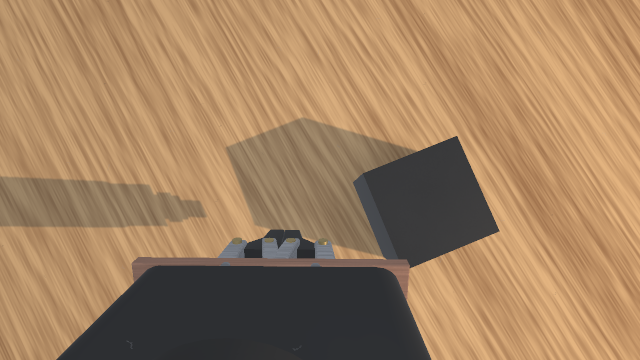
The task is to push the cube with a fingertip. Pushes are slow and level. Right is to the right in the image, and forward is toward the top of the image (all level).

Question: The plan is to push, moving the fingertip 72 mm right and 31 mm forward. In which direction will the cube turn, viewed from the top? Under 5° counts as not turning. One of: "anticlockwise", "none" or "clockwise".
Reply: clockwise

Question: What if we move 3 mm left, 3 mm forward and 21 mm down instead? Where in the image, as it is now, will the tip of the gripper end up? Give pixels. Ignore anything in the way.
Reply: (283, 230)

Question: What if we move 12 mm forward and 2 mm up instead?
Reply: (284, 216)

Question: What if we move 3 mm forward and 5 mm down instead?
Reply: (285, 231)

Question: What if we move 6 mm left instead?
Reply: (273, 238)

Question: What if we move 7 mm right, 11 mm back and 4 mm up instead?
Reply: (298, 261)
